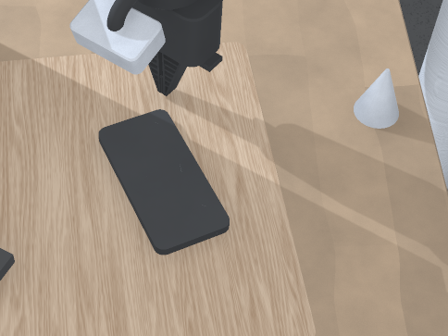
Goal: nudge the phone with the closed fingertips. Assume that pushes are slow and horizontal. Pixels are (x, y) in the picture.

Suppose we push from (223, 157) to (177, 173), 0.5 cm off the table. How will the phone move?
It slides along with almost no turn.
